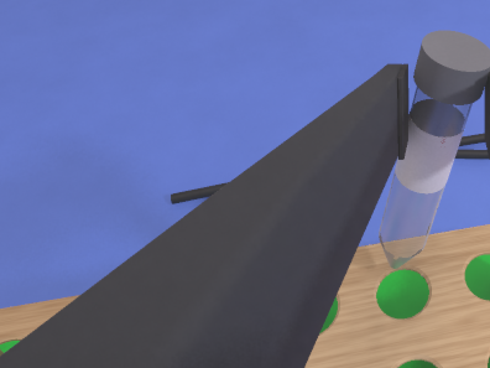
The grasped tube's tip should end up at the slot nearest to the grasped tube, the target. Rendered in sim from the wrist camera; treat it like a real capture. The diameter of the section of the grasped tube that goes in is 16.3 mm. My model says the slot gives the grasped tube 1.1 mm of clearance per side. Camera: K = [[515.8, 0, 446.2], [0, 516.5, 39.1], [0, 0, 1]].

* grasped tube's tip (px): [394, 263]
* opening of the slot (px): [402, 291]
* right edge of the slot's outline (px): [429, 287]
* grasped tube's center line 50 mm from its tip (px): [425, 159]
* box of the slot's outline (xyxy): [376, 267, 429, 317]
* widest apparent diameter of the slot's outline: 54 px
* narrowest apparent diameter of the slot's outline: 49 px
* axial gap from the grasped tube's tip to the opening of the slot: 8.5 mm
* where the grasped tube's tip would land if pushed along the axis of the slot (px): [395, 277]
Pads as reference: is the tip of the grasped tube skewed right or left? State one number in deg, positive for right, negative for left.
-14
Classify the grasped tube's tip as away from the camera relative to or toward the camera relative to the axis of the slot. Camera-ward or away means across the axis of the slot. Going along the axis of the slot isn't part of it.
away
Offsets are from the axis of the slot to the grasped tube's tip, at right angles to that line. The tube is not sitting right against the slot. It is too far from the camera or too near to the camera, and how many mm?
Too far from the camera, by 5.4 mm.
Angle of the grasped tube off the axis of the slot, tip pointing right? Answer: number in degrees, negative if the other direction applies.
-14
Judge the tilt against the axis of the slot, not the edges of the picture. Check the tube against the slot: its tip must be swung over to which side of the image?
Right
